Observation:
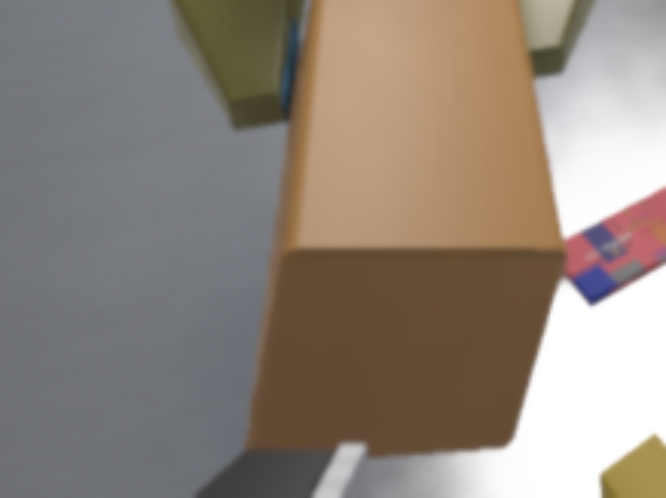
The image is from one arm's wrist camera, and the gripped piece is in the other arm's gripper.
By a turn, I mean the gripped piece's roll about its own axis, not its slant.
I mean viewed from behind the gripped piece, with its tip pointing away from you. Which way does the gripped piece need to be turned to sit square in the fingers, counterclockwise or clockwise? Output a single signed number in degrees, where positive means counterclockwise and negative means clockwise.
-16
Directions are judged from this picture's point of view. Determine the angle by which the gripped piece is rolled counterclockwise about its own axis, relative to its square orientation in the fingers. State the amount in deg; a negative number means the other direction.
-16
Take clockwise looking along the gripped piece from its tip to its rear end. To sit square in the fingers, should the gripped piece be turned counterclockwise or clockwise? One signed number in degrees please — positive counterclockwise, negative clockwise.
16
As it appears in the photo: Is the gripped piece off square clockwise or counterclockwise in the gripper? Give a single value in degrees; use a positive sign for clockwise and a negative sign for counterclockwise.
16
